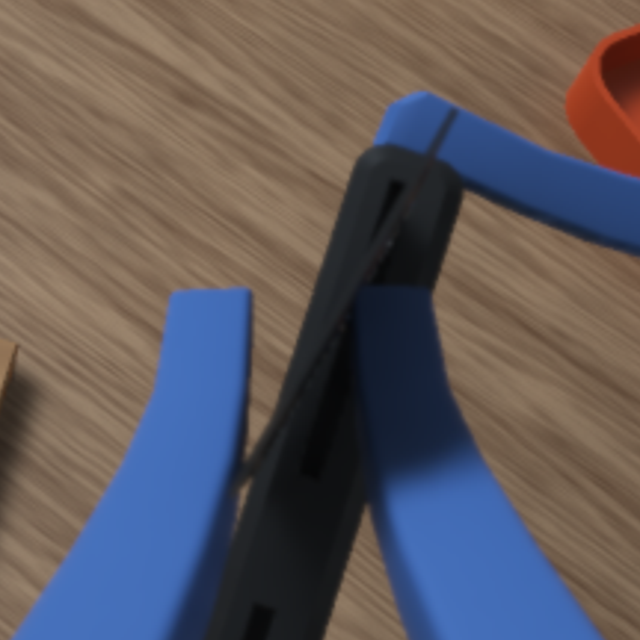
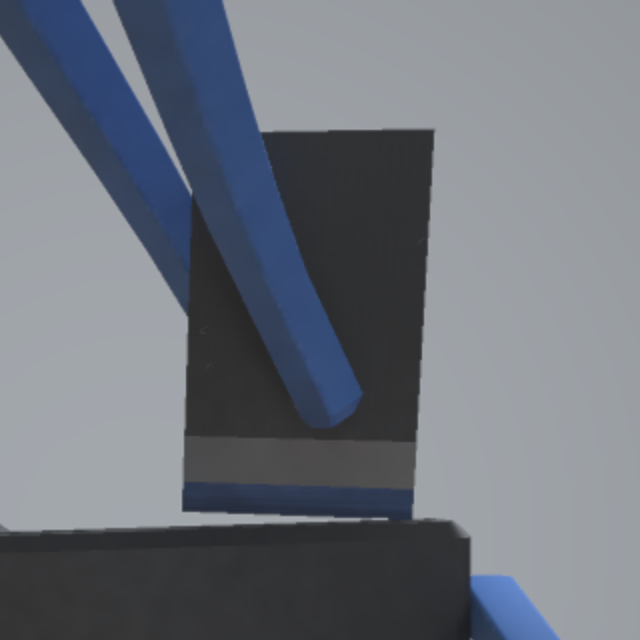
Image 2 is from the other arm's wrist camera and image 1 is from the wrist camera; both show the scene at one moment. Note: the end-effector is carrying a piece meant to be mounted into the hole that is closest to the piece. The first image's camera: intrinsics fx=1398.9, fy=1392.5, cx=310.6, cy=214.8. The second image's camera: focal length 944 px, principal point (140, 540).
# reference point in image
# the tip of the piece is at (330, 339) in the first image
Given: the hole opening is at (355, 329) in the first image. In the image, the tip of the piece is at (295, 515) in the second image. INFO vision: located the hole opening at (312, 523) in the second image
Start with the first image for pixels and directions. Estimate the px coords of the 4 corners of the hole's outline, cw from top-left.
(392, 181), (411, 187), (317, 479), (298, 473)

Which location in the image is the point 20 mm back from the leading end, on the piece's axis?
(334, 326)

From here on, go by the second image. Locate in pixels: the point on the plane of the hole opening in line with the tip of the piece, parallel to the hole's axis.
(295, 523)

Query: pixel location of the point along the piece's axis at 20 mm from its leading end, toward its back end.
(302, 361)

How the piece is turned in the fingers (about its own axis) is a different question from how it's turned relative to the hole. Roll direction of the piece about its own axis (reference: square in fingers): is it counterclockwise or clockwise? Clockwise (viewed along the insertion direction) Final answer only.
Clockwise

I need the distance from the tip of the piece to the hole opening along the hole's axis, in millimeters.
1.0

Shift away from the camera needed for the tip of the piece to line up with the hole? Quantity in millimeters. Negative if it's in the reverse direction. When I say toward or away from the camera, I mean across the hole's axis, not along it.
-1.6

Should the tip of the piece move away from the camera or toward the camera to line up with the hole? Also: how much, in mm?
1.6 mm toward

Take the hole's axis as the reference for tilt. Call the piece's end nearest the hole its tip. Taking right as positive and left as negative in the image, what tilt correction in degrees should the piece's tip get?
3°

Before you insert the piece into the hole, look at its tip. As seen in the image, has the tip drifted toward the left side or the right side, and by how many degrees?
The left side, 3 degrees

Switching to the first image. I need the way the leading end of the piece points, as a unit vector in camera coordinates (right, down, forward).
[-0.01, 0.14, 0.99]

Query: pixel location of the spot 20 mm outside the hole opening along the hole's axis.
(352, 323)

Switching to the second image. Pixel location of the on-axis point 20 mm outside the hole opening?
(310, 367)

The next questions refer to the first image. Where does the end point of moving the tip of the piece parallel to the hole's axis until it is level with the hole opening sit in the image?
(330, 339)

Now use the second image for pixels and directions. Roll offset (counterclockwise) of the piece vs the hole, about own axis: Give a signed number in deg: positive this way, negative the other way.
-12

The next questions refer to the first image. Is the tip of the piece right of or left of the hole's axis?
Left

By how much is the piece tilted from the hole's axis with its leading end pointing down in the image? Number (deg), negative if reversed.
2

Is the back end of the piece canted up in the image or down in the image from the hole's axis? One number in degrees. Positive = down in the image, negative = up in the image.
-2

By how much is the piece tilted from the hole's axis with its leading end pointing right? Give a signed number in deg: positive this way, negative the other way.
-3

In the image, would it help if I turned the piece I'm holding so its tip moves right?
Yes
